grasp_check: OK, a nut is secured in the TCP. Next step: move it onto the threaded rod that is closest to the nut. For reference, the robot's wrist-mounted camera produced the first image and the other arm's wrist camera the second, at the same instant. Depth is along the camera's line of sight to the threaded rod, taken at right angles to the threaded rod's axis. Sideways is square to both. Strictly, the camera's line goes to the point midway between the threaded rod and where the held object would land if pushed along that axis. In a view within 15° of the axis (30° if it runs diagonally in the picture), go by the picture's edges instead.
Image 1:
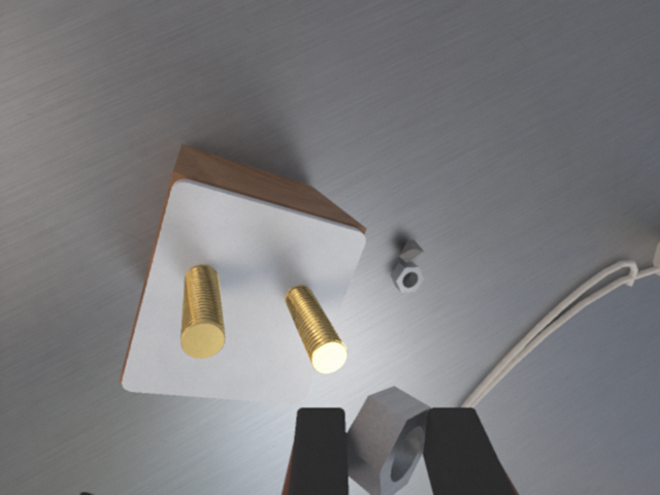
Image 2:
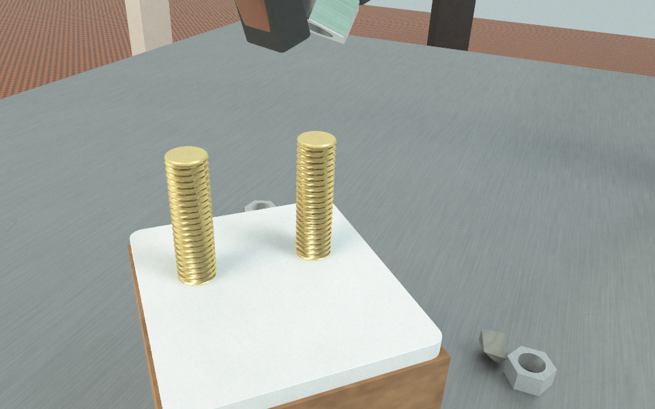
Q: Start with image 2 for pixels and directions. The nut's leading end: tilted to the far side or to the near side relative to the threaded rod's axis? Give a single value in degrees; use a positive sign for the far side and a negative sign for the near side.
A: -20
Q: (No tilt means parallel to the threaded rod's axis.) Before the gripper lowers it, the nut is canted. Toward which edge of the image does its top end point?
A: Right
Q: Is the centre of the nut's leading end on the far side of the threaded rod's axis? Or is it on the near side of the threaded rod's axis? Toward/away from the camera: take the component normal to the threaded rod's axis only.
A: far side
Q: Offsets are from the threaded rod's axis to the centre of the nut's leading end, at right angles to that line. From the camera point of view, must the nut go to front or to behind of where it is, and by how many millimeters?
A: To front, 2.2 mm
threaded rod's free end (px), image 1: [329, 358]
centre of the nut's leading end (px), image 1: [370, 427]
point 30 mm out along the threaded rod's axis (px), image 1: [367, 432]
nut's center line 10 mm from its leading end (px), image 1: [406, 453]
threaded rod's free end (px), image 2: [316, 137]
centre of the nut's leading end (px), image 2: [311, 27]
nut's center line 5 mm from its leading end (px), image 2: [318, 9]
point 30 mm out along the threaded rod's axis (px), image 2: [319, 35]
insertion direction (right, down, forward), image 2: [-0.04, 0.87, 0.49]
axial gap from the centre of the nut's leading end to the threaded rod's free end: 31.5 mm
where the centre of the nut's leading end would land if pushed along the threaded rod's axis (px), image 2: [309, 134]
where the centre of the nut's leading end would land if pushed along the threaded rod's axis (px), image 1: [329, 349]
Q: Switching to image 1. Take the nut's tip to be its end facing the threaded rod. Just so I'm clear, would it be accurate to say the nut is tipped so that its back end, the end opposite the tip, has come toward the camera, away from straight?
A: No
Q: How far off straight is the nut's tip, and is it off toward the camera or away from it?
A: 13°, toward the camera
